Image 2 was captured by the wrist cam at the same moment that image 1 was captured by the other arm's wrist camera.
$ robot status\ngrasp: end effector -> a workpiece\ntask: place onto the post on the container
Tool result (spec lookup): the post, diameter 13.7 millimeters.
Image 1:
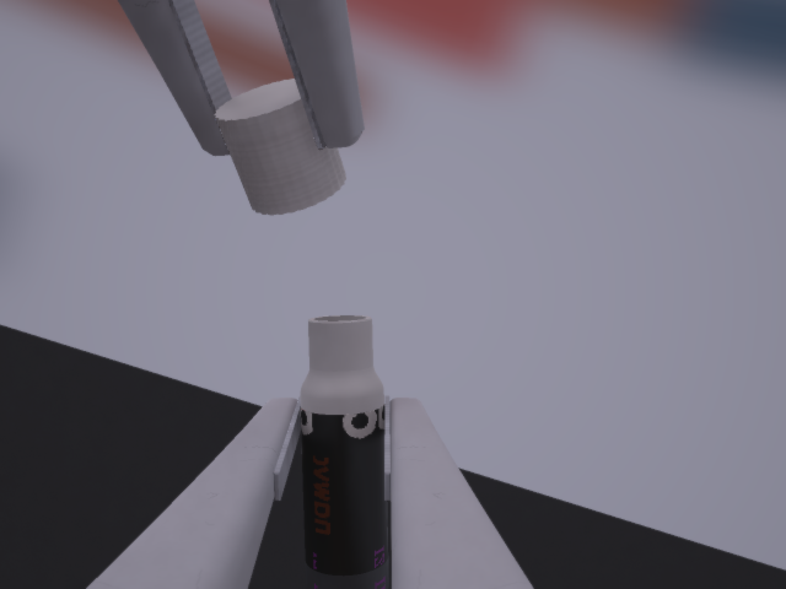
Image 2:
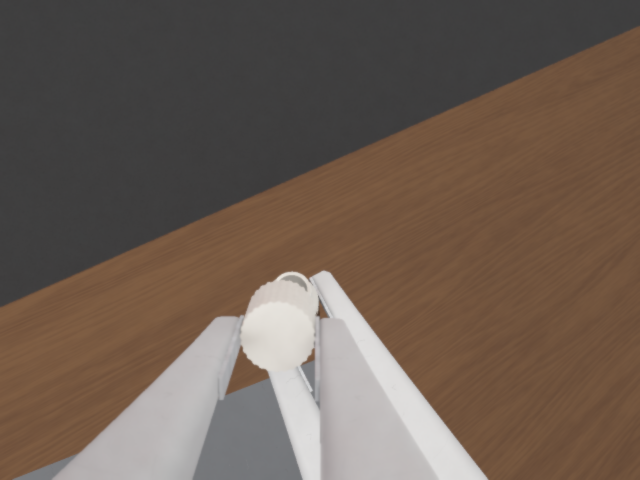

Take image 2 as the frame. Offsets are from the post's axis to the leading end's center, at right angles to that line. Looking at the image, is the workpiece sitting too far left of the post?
Yes
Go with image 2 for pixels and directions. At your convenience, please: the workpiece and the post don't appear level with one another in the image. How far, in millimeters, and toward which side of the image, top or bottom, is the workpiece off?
Toward the bottom, 12.5 mm
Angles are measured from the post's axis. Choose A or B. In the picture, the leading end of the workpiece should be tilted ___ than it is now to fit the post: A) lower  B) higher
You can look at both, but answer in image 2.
A
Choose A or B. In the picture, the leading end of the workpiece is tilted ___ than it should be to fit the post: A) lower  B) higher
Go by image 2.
B
